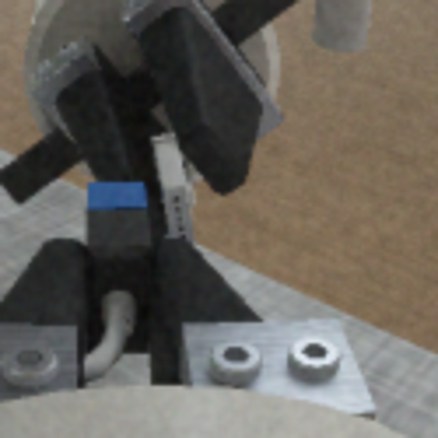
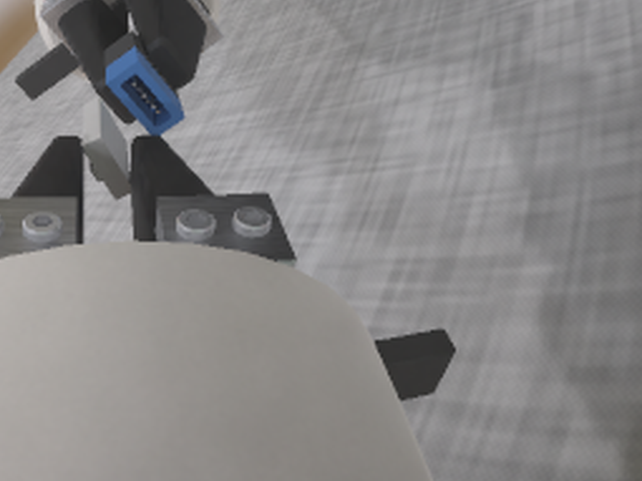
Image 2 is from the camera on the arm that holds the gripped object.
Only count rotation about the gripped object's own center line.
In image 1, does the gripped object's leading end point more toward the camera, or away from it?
toward
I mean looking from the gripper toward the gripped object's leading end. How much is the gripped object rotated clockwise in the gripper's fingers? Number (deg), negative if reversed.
-28
